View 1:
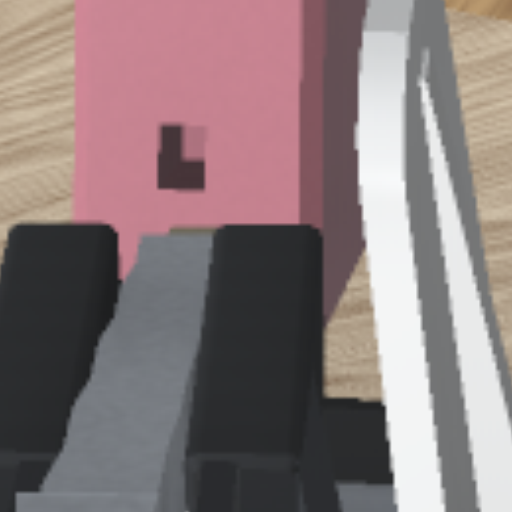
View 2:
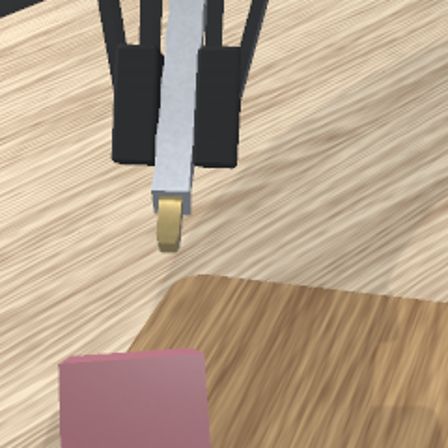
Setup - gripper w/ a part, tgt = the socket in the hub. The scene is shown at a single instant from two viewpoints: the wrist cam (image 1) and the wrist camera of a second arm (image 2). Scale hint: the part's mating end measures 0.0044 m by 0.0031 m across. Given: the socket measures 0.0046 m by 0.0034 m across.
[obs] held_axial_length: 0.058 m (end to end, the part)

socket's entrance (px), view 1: (182, 157)
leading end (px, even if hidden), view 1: (197, 255)
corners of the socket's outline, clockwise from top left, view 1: (158, 123), (205, 125), (205, 191), (158, 189)
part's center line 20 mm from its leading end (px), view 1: (156, 386)
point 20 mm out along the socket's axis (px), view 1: (102, 256)
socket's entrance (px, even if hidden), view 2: (132, 379)
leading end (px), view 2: (167, 248)
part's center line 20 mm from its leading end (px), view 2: (178, 119)
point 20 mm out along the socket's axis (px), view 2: (125, 243)
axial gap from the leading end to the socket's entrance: 18.7 mm
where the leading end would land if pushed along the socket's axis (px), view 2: (175, 376)
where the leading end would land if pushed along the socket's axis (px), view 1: (261, 162)
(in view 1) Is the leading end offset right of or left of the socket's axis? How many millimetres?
5.8 mm right
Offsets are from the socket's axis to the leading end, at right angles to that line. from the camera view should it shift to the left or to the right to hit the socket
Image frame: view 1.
to the left
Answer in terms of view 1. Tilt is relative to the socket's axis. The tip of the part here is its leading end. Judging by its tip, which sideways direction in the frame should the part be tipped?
Right
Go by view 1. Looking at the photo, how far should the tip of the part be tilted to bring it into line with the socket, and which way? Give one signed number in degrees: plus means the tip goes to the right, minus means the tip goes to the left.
8°
